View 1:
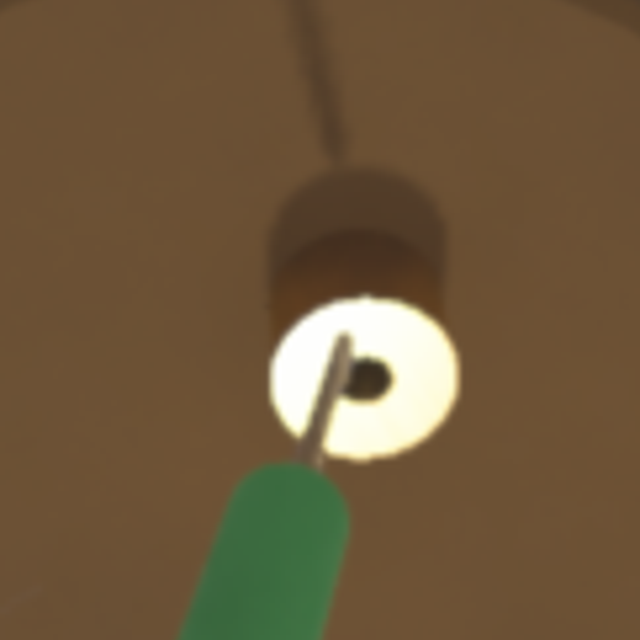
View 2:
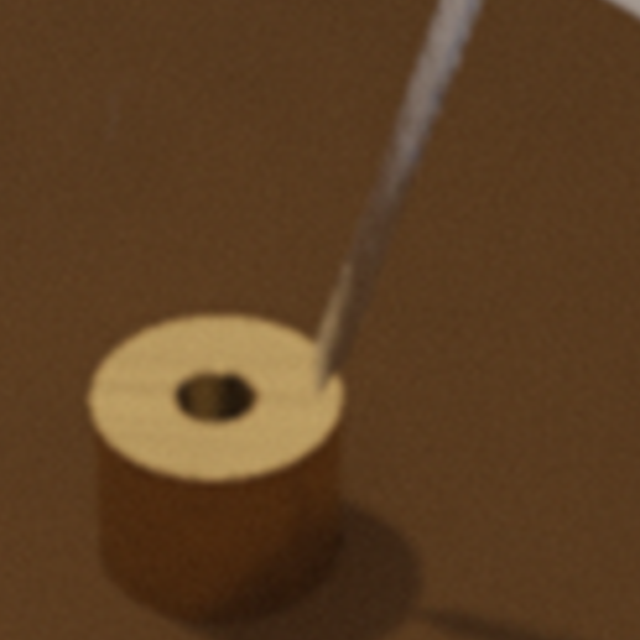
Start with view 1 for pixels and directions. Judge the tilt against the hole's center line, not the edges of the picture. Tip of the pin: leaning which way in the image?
Right
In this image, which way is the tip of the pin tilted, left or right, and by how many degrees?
Right, 8 degrees
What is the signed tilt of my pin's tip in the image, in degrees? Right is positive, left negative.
8°
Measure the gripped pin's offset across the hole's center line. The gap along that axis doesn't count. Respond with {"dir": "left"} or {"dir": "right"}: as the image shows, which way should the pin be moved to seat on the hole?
{"dir": "right"}
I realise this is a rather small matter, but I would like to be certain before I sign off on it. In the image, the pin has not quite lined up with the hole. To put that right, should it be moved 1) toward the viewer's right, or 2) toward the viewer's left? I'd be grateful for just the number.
1
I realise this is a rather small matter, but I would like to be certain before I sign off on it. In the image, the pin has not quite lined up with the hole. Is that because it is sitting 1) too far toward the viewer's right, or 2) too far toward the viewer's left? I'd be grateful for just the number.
2
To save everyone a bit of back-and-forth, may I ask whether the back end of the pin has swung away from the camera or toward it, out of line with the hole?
Toward
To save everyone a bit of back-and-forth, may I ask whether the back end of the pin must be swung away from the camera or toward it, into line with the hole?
Away
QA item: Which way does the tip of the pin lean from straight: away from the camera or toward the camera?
The tip leans 14° away from the camera.
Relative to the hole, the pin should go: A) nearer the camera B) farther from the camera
B
